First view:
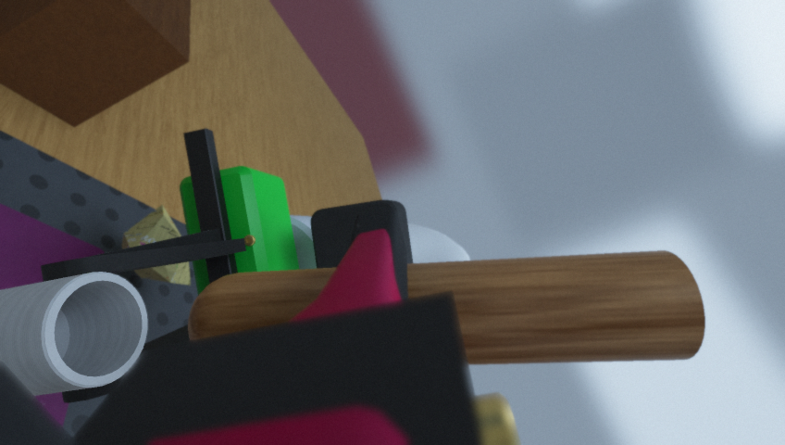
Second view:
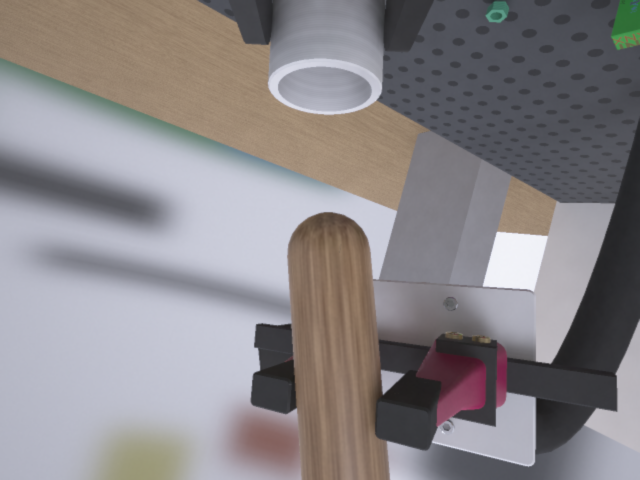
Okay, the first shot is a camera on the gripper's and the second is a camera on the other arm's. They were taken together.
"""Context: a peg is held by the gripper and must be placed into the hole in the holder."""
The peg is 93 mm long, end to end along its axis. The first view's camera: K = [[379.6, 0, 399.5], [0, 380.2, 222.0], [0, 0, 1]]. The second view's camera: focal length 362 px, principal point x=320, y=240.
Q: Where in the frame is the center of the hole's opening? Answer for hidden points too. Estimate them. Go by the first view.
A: x=103, y=326
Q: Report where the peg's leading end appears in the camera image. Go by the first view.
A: x=198, y=321
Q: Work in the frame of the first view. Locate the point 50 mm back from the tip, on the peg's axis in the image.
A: x=436, y=312
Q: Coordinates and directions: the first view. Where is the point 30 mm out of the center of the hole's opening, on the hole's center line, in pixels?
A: x=220, y=307
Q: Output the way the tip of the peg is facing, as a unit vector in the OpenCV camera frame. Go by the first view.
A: [-0.99, 0.06, 0.11]
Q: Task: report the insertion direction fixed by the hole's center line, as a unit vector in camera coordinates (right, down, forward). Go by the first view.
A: [-0.97, 0.18, 0.14]
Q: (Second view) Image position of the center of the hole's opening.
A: x=324, y=91
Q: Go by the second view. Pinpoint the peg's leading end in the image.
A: x=325, y=213
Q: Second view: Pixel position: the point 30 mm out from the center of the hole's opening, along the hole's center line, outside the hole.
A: x=318, y=221
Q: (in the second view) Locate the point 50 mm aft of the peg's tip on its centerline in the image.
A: x=342, y=433
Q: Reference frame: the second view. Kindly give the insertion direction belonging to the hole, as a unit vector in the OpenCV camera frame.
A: [0.05, -1.00, 0.06]
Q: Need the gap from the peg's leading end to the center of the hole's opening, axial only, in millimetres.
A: 27 mm
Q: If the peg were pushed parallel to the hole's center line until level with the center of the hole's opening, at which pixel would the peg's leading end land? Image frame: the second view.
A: x=331, y=100
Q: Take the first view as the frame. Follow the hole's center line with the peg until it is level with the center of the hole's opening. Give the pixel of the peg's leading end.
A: x=87, y=339
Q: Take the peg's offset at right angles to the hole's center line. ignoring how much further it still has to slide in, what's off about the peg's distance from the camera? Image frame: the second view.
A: it's too far
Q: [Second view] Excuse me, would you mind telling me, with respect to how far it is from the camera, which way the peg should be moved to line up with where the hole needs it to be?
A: Nearer the camera
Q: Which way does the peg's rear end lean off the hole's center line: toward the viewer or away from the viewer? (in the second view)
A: toward
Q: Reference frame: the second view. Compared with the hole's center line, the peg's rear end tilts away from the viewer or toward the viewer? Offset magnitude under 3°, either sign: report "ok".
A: ok
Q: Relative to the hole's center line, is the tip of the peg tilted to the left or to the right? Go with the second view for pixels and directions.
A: left
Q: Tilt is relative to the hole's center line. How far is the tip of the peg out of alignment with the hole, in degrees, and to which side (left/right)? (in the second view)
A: 7 degrees, left
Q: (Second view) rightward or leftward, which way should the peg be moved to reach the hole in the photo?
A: leftward
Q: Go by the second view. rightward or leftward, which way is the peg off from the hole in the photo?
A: rightward
